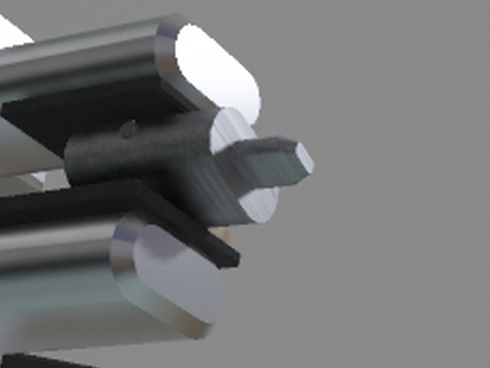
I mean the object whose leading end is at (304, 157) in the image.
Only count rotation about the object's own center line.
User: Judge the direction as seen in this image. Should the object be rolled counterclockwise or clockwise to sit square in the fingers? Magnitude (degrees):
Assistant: 17 degrees counterclockwise

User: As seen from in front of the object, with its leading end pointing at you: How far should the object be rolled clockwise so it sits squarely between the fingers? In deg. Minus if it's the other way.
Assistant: -17
